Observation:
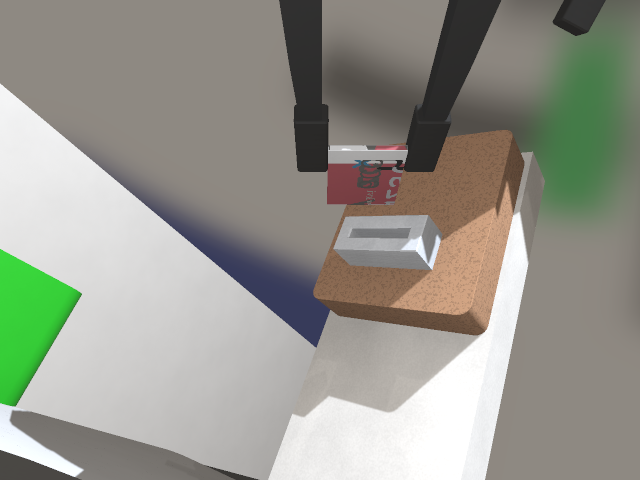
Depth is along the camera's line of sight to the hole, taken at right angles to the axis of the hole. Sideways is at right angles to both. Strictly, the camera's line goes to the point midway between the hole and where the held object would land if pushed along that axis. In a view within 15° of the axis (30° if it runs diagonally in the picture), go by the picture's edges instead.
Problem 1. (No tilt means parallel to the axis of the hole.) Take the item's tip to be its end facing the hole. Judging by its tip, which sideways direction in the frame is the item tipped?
Left
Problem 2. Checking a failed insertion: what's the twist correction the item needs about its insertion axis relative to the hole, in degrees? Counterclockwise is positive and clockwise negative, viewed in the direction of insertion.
-21°
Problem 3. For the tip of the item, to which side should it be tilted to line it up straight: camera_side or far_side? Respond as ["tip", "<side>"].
["tip", "camera_side"]
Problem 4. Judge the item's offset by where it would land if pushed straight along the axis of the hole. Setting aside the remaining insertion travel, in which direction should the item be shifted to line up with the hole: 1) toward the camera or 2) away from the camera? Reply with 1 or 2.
1
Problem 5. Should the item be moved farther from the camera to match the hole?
No
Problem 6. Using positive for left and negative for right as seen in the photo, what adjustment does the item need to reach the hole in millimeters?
+2.3 mm
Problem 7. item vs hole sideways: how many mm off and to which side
2.3 mm, right
